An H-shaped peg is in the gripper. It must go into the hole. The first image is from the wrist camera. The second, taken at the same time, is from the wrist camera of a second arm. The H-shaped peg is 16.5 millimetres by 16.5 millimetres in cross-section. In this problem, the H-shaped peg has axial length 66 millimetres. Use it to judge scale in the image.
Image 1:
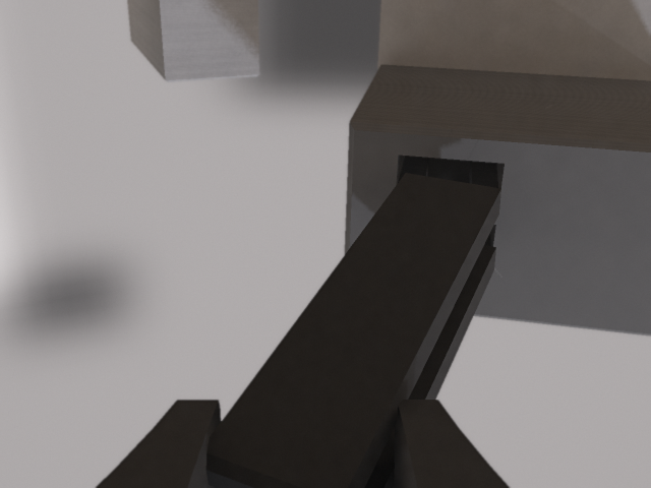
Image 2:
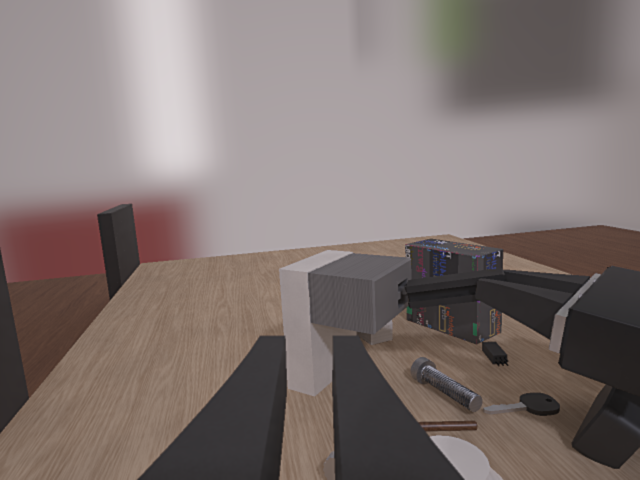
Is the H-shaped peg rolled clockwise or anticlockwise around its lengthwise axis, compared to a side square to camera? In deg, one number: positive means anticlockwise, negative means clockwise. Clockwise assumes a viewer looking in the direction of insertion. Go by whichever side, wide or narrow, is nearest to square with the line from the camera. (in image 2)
17.3

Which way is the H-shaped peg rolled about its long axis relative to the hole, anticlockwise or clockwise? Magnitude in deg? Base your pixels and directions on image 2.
Anticlockwise, 1.9 deg

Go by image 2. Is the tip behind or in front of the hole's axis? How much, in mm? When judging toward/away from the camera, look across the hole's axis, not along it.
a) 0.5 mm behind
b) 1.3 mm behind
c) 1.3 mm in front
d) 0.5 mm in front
c

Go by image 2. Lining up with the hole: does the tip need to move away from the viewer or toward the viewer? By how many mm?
Away, 1.3 mm

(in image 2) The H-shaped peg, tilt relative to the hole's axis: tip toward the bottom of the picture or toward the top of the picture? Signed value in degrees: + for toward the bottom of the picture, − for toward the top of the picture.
14.1

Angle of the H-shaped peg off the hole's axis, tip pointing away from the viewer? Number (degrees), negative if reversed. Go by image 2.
-10.7
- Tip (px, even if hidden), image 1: [452, 218]
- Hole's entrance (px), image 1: [445, 207]
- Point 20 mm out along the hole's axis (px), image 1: [441, 256]
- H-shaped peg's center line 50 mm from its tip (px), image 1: [333, 423]
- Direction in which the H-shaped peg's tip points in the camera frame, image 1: [0.42, -0.53, 0.73]
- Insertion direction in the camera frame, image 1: [0.18, -0.42, 0.89]
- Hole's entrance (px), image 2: [402, 293]
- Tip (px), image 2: [407, 294]
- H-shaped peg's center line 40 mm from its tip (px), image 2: [465, 287]
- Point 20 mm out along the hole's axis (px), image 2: [429, 296]
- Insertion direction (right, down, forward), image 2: [-0.84, -0.05, 0.54]
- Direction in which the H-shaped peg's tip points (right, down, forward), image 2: [-0.93, 0.16, 0.34]
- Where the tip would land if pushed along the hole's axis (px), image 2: [402, 293]
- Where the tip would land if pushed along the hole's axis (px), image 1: [453, 208]

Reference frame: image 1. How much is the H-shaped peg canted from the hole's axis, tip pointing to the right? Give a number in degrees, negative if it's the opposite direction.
14.7

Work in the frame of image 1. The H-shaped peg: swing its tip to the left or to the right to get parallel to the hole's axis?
Left

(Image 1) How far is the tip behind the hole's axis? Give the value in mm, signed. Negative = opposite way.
0.1
